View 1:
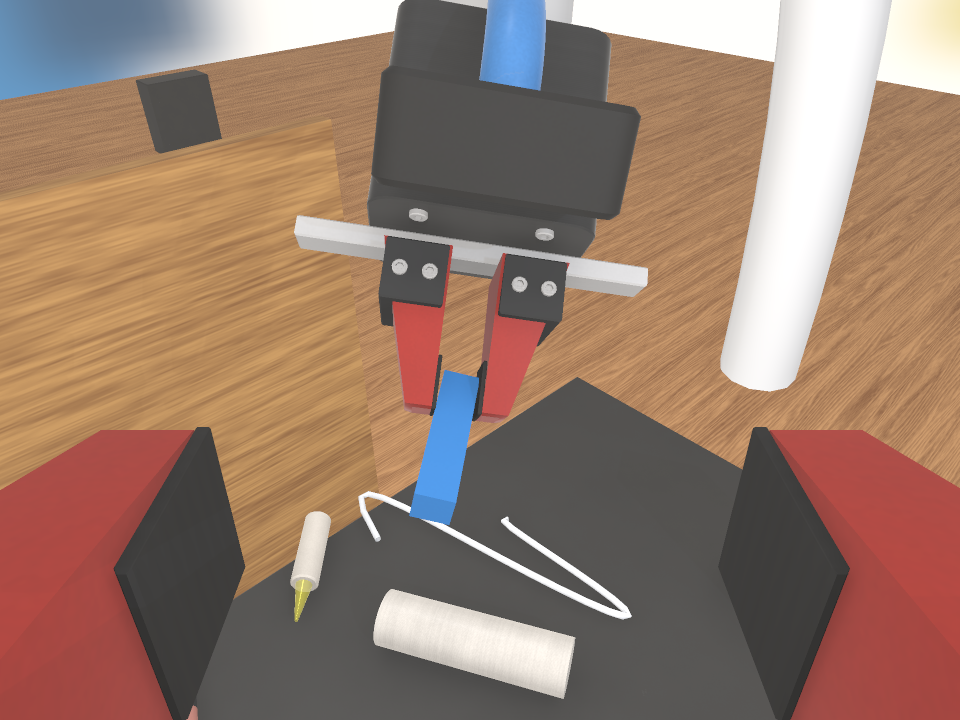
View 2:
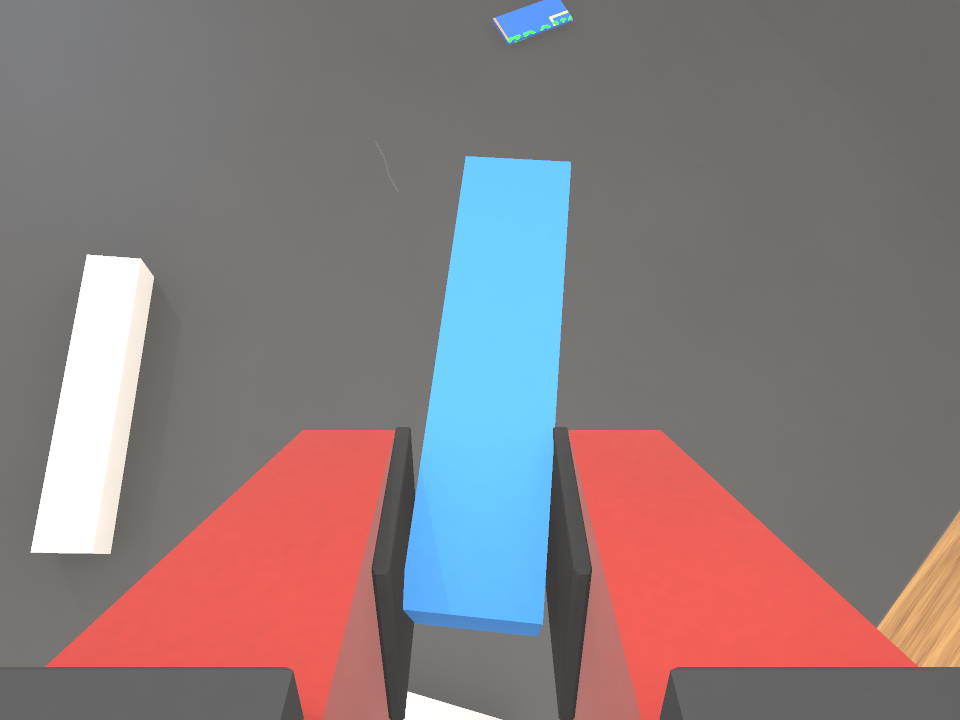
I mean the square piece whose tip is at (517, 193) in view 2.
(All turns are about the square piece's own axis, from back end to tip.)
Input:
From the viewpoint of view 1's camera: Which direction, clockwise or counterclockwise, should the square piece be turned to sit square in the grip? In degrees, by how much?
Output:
counterclockwise, 2 degrees
